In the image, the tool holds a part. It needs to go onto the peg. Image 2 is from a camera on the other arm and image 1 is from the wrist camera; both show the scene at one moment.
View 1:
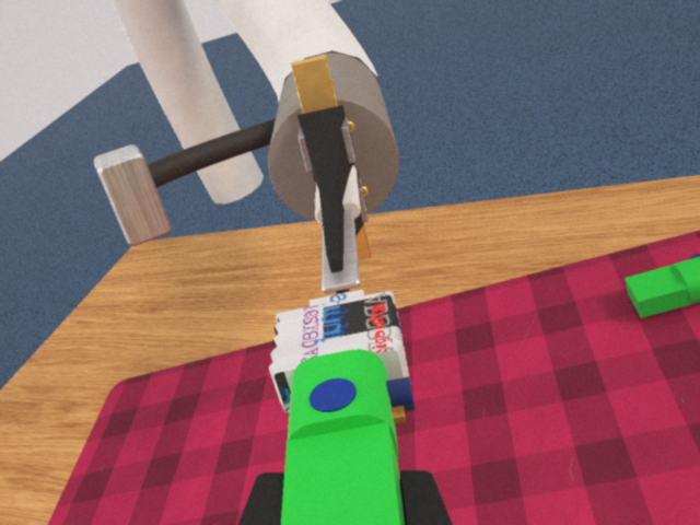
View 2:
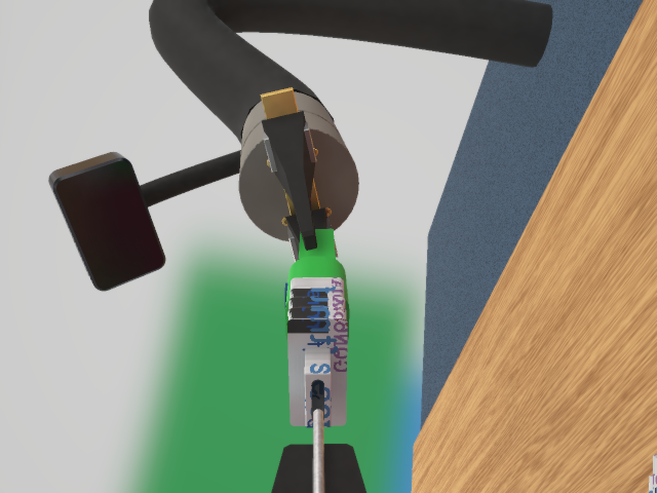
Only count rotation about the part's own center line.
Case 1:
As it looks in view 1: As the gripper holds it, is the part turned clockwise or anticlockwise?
anticlockwise
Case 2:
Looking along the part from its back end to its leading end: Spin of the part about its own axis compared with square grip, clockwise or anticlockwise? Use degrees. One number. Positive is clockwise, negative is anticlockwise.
-12
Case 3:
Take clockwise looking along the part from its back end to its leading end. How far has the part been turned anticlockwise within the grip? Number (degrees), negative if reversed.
12
